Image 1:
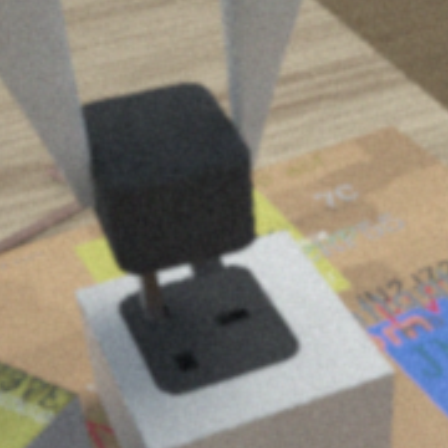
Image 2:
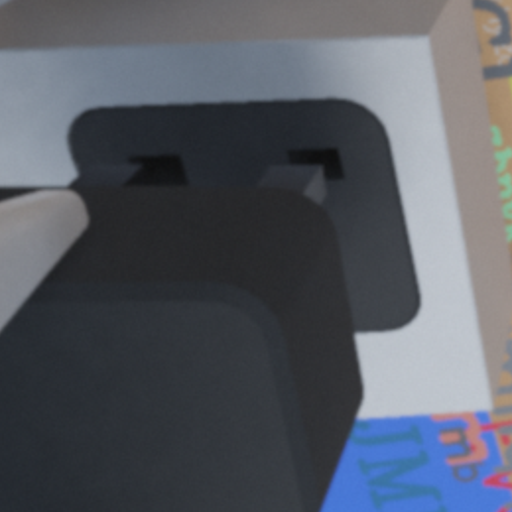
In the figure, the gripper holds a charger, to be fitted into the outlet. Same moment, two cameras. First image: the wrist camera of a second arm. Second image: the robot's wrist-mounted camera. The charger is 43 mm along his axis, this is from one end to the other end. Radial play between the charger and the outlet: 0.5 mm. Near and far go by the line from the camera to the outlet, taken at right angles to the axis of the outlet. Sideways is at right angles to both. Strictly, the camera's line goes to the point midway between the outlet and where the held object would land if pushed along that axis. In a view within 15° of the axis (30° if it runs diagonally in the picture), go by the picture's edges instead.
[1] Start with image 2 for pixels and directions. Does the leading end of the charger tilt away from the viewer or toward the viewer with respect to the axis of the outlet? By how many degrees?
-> 0 degrees
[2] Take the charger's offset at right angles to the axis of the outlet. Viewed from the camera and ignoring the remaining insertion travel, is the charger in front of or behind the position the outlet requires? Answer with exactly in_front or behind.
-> in_front
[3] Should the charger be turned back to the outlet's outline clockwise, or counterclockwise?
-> counterclockwise
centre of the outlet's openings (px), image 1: (206, 325)
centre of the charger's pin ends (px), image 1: (178, 278)
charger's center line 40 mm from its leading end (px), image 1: (160, 141)
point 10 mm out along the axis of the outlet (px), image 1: (203, 295)
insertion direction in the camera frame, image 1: [0.03, 0.75, 0.66]
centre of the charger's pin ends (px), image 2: (227, 242)
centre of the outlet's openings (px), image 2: (254, 227)
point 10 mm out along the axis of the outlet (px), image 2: (233, 258)
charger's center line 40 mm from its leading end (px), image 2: (103, 415)
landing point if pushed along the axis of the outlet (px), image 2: (261, 194)
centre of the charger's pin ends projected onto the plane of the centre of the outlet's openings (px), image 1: (185, 325)
